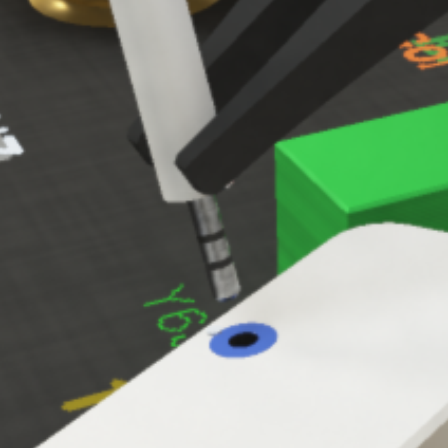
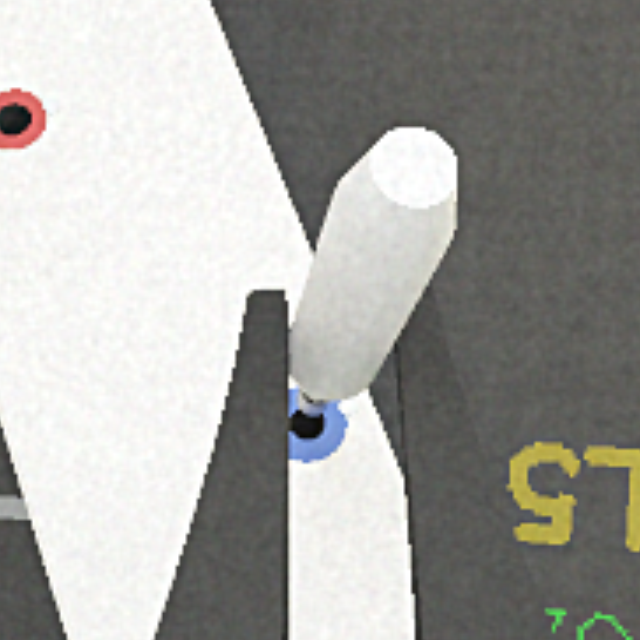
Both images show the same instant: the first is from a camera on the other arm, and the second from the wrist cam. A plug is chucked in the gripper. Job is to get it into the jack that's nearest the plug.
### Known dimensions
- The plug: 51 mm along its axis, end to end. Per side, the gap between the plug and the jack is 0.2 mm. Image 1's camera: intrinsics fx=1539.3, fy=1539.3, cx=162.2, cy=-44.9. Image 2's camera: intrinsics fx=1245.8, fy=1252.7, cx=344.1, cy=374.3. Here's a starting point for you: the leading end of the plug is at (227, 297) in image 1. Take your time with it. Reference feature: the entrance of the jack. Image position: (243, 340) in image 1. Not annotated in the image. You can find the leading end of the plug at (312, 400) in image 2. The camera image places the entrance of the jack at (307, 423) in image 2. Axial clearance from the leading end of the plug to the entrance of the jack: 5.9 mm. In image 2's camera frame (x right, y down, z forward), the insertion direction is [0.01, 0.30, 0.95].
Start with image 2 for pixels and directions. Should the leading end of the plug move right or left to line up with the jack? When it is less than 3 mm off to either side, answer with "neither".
neither

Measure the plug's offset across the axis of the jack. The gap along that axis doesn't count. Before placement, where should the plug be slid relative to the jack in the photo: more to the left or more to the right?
It should be slid more to the left.

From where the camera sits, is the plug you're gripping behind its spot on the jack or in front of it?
Behind

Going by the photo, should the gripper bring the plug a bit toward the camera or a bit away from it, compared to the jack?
A bit toward the camera, 0.7 mm.

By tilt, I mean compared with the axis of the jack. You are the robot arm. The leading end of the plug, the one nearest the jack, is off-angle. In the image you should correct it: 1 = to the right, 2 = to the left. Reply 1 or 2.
1

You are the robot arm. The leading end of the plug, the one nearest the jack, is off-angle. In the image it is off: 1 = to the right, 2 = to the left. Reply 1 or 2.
2

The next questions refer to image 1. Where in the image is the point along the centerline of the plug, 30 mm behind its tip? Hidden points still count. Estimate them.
(164, 63)

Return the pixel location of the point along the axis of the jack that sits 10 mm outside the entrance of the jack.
(230, 266)

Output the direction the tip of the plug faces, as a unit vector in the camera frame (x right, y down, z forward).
[0.26, 0.96, 0.10]

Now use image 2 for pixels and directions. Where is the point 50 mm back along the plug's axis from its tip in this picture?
(412, 172)

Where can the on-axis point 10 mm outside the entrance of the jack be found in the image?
(303, 396)

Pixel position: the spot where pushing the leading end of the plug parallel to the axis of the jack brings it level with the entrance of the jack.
(314, 416)

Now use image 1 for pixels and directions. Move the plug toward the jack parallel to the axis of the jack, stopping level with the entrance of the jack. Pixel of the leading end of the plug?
(235, 340)

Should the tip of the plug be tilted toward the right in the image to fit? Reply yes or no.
no

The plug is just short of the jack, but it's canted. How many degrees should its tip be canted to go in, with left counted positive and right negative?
+5°
